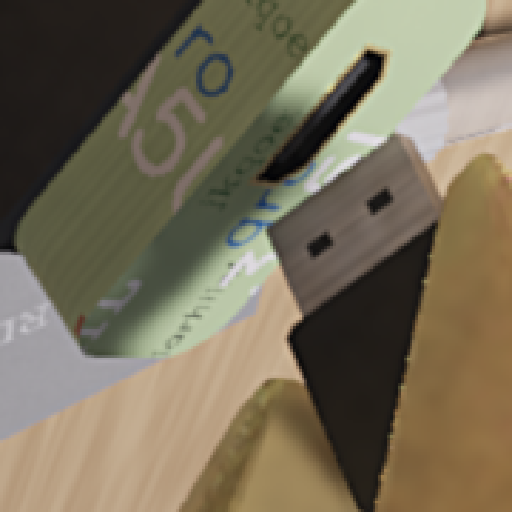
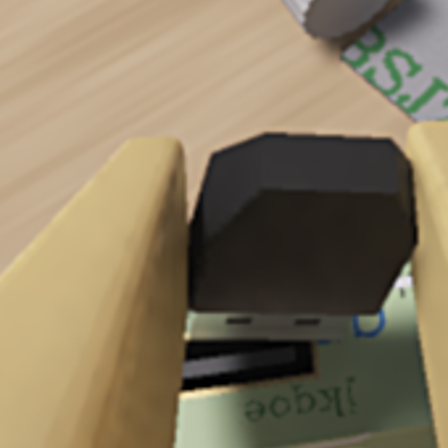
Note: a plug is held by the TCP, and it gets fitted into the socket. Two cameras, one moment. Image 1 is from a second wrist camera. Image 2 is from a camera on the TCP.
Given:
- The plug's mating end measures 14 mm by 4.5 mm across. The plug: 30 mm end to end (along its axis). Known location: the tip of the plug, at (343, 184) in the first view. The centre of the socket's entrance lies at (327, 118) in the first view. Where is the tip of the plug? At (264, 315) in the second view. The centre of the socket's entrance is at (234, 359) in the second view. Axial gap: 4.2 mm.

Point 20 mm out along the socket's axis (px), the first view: (471, 297)
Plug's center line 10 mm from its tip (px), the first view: (392, 288)
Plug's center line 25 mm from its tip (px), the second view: (318, 190)
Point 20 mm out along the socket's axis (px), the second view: (222, 259)
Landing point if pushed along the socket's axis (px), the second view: (266, 335)
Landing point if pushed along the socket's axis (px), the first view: (315, 148)
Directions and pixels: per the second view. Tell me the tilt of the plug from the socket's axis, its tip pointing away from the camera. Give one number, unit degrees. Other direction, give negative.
3.2
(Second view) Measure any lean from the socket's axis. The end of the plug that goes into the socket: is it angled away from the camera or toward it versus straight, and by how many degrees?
Away from the camera, 3.2°
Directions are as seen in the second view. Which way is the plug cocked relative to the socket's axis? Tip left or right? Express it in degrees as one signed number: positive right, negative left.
-11.4
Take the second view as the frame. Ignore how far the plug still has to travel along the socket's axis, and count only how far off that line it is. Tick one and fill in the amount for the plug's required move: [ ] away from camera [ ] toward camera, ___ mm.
Toward camera, 1.8 mm
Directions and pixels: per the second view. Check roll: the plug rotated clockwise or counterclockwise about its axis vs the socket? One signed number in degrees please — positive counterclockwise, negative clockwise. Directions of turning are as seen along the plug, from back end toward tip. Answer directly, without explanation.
-4.6
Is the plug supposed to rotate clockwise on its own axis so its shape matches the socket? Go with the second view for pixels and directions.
No
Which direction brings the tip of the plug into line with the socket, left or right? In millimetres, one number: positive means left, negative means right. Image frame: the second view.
3.1
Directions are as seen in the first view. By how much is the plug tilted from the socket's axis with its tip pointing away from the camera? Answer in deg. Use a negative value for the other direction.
-1.1
